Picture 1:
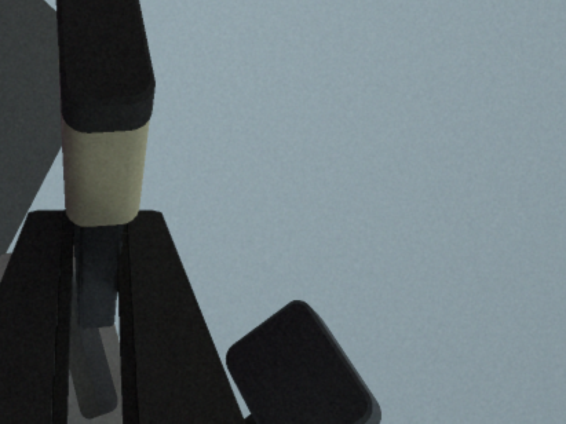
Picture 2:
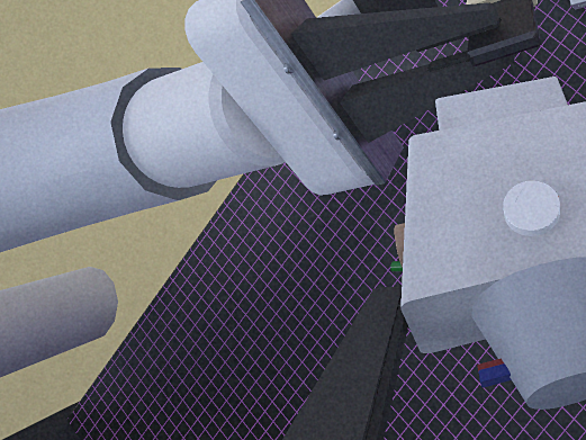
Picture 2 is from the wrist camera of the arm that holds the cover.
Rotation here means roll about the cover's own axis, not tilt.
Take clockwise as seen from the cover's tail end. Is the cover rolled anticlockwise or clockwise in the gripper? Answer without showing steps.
anticlockwise

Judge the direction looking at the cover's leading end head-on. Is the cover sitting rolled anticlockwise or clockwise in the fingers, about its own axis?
clockwise

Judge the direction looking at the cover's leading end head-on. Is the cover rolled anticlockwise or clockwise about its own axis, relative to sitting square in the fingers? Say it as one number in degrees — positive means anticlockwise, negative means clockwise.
-3

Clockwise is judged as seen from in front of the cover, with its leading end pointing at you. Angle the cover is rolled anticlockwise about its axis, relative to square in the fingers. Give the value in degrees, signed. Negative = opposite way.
-3
